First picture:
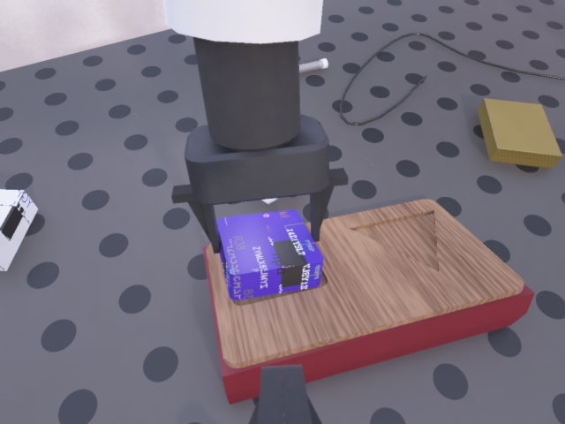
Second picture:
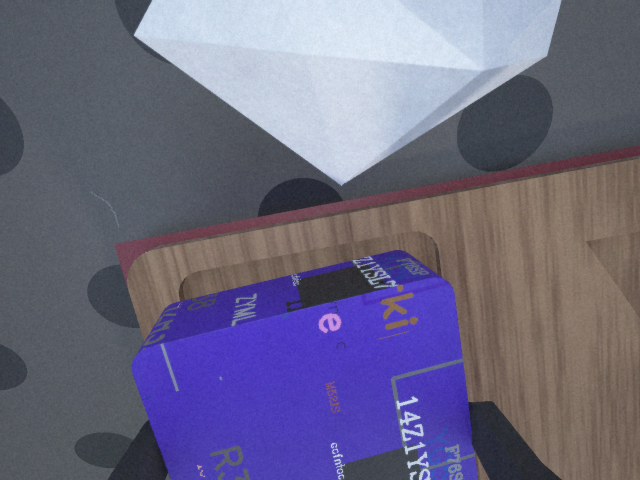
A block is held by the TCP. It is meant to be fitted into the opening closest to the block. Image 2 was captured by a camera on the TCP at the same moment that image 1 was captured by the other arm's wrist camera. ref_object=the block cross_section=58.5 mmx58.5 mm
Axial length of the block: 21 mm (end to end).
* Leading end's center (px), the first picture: (266, 262)
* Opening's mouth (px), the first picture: (271, 264)
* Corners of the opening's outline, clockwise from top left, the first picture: (221, 246), (301, 229), (330, 284), (234, 307)
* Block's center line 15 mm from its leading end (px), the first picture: (267, 245)
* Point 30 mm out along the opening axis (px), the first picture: (268, 229)
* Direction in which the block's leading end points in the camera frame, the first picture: [-0.05, 0.84, 0.54]
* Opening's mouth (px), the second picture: (327, 369)
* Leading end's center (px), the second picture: (313, 387)
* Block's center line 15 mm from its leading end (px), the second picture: (322, 429)
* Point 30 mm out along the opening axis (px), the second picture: (334, 458)
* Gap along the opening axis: 3.9 mm
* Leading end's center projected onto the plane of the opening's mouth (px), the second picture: (313, 379)
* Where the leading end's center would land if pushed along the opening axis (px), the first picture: (266, 267)
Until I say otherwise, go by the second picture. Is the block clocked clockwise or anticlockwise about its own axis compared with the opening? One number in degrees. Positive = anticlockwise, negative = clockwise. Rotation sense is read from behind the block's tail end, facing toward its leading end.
1
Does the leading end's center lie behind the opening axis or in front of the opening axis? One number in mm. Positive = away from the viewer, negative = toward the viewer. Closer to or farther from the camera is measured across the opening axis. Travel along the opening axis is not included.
2.4
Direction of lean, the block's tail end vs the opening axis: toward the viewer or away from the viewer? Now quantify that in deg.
0 degrees
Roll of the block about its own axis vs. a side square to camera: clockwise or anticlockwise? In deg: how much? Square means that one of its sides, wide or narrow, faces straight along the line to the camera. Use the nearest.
1 degree anticlockwise
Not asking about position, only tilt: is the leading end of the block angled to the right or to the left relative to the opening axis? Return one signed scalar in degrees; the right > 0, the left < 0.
-6
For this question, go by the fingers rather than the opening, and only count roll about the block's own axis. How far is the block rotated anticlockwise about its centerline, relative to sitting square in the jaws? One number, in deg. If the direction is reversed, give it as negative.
9
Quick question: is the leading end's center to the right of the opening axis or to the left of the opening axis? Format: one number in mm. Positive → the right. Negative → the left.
-3.6
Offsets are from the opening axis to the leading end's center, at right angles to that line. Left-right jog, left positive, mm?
-3.6 mm
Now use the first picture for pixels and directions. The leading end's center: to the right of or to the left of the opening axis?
Left
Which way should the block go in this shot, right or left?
It should go right.
